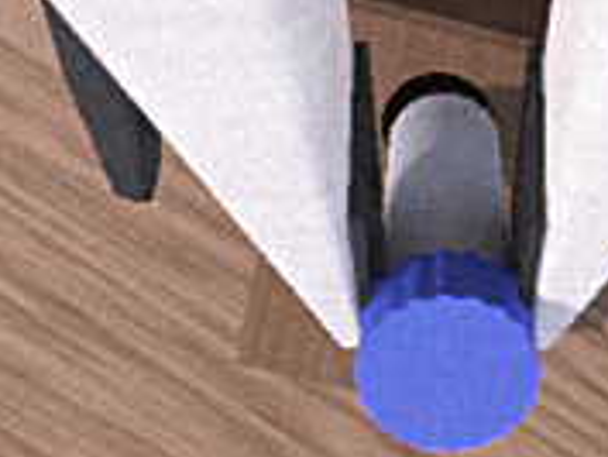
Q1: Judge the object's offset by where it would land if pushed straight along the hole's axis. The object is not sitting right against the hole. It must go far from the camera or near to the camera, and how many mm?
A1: Near to the camera, by 1.1 mm.
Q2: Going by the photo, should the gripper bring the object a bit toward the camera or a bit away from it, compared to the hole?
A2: A bit toward the camera, 1.1 mm.
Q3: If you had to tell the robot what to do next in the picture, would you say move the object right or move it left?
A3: I'd say move it left.
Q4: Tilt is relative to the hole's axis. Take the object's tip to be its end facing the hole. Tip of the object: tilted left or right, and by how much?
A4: Left by 2°
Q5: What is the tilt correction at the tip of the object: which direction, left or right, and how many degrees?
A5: Right, 2°
